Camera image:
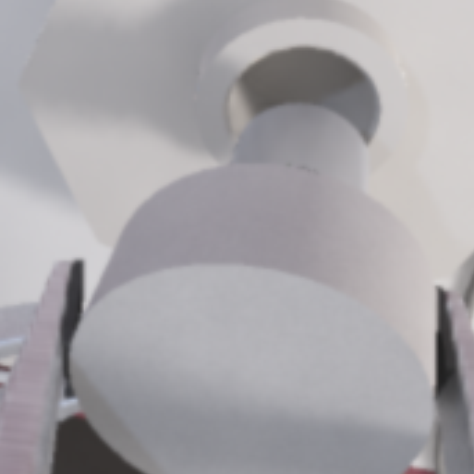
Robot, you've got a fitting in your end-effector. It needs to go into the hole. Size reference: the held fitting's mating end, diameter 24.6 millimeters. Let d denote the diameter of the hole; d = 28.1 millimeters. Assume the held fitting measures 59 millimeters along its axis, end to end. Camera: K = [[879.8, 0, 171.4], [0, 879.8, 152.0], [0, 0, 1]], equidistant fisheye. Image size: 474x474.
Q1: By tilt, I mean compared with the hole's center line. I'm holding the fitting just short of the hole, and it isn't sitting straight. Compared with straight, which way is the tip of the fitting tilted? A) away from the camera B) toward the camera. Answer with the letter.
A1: A

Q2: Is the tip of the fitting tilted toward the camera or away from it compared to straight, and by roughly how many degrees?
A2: Away from the camera, 4°

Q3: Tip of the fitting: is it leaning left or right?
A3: Right.

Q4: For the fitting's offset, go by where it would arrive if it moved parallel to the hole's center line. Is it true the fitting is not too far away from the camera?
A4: No

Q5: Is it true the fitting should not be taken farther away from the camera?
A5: Yes

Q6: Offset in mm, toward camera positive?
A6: -2.2 mm
